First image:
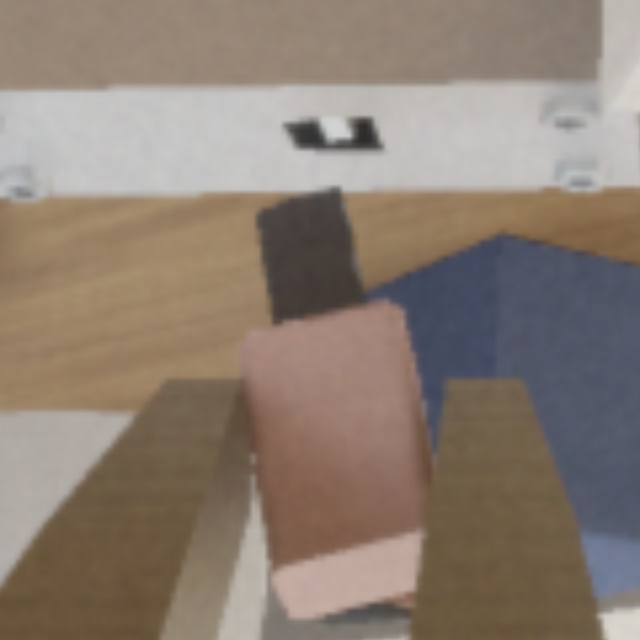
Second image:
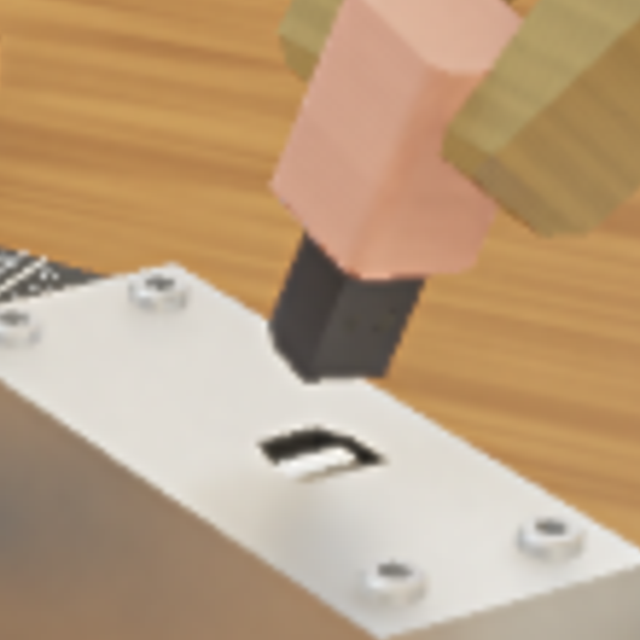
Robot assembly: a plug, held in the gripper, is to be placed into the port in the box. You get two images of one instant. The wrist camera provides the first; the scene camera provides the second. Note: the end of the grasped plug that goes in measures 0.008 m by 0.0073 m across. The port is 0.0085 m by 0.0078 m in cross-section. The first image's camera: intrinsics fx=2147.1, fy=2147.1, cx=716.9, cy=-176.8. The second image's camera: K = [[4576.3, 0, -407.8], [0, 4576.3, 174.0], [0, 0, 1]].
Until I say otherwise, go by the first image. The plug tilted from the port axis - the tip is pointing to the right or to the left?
left

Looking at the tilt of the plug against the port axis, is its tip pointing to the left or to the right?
left
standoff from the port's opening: 7 mm
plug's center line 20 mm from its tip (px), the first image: [342, 439]

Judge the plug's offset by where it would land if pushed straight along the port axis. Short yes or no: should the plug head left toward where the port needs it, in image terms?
No

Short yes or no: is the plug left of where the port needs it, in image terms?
Yes
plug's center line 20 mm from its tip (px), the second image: [405, 143]
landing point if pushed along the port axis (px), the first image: [310, 131]
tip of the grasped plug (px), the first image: [303, 216]
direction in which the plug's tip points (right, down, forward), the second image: [-0.25, 0.82, 0.52]
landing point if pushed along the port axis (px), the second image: [311, 440]
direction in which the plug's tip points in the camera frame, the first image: [-0.26, -0.77, 0.58]
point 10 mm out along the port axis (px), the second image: [325, 336]
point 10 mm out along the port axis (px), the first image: [325, 248]
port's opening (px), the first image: [333, 135]

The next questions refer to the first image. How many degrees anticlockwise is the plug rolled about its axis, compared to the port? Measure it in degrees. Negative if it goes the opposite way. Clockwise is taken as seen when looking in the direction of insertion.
-2
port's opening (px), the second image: [316, 452]
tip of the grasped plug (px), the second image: [318, 354]

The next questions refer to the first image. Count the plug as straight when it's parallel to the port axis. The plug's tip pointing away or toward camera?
away

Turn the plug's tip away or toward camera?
toward

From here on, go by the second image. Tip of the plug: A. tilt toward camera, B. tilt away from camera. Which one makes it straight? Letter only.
A
